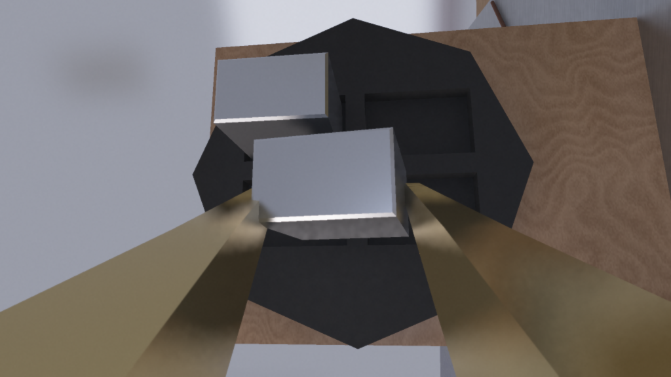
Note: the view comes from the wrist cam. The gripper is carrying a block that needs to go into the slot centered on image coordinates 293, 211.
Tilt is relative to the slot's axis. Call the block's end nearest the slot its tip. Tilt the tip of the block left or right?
Left

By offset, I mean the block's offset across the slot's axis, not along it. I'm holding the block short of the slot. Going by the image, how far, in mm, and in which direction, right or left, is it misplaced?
27.7 mm, right

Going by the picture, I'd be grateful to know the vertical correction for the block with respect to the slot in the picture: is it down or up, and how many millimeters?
Up, 0.9 mm

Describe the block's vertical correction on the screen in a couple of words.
Move it up
